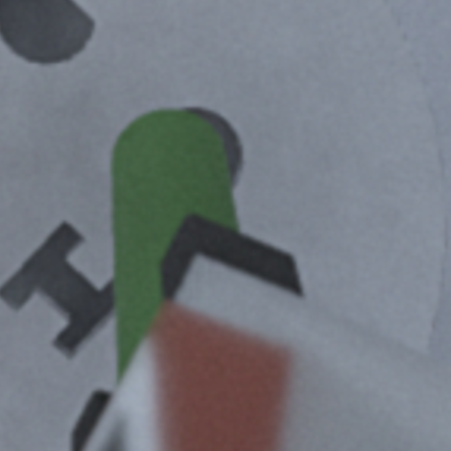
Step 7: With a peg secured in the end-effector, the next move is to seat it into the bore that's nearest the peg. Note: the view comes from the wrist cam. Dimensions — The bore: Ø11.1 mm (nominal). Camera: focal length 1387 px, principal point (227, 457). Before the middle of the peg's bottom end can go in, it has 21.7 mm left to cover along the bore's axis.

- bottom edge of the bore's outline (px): (193, 211)
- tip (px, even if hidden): (168, 160)
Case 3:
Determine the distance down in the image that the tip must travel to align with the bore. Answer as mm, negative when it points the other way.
2
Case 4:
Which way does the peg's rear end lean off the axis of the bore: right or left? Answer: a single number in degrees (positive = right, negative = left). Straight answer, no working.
-1.0
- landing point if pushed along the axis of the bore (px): (156, 139)
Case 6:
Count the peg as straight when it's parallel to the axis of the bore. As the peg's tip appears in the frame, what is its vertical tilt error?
Tip tilted up
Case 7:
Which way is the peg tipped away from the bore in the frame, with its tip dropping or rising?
rising
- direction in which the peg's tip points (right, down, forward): [-0.08, -0.59, 0.80]
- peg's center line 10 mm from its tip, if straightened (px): (175, 173)
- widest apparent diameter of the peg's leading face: 102 px
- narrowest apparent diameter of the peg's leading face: 95 px
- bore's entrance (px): (192, 159)
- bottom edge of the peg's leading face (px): (168, 207)
